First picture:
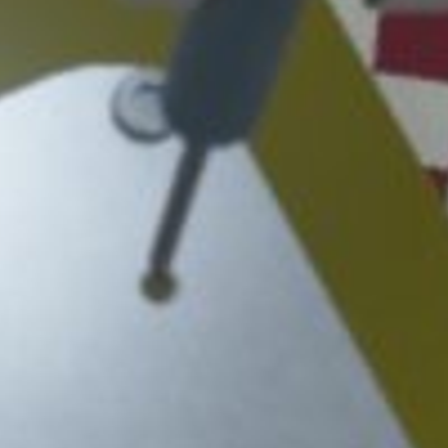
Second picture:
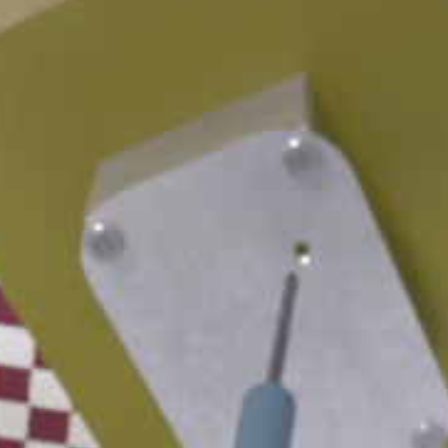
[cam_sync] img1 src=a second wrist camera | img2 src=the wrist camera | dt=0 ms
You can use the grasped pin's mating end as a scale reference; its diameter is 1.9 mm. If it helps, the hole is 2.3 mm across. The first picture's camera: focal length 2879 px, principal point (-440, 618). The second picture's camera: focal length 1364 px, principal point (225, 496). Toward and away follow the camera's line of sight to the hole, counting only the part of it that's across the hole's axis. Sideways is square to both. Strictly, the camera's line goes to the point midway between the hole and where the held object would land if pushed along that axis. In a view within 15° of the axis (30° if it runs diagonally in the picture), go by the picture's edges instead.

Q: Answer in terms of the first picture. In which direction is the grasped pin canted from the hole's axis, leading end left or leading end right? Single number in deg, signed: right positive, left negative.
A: 4

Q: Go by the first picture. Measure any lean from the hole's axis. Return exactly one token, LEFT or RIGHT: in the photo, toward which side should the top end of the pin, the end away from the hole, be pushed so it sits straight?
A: RIGHT

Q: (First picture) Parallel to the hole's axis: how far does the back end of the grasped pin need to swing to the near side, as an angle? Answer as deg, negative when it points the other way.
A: -4

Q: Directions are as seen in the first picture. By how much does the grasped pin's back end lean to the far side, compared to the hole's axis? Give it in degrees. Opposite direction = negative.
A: -4

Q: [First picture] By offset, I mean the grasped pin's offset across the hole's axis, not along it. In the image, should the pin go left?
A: No

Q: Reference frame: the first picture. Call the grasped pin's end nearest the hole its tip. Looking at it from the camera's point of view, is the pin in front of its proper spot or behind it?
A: front
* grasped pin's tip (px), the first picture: (156, 273)
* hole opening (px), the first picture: (159, 285)
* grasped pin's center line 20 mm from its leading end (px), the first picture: (186, 180)
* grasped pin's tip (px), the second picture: (293, 270)
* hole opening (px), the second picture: (301, 252)
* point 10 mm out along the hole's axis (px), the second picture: (302, 284)
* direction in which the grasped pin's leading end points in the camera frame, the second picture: [0.12, -0.61, 0.79]
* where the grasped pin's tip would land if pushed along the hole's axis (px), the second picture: (293, 256)
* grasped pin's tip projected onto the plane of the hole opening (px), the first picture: (144, 294)

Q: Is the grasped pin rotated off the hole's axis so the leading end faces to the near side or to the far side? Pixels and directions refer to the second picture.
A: near side

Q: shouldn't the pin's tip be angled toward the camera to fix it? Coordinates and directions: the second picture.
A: no

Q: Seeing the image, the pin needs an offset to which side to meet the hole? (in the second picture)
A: The right

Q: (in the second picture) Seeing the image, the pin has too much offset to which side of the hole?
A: The left

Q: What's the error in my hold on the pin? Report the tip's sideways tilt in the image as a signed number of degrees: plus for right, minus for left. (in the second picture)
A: 5°

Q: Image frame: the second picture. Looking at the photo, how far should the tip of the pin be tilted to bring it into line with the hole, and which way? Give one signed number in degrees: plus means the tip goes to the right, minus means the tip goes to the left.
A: -5°
